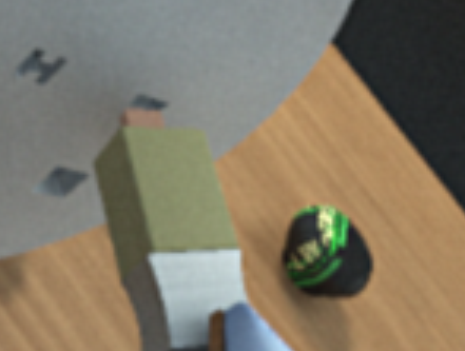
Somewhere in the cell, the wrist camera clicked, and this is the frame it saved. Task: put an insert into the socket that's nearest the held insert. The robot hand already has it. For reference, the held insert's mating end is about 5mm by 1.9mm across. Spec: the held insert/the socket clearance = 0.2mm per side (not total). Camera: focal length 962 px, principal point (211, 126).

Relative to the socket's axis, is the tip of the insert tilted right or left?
Right
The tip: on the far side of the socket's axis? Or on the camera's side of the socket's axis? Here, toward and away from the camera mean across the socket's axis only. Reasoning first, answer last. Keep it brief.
Tip at (139, 113), socket at (148, 104)
Gap along the axis ≈ 2.6 mm
Pushed straight in, it lands at (133, 97)
Its miss has a component of 11.3 px towards the camera
Scale that way ≈ 4.49 px/mm
Offset = 11.3 / 4.49 = 2.5 mm
=> Camera's side
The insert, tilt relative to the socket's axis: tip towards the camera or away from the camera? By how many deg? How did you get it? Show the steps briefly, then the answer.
If it were straight, the insert would be seen about 56° from end-on
It's seen about 61° from end-on
Its rear end leans 61 - 56 = 5° away from the camera, so its tip points towards the camera
=> Towards, 5 deg
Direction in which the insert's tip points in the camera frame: [-0.26, -0.85, 0.45]
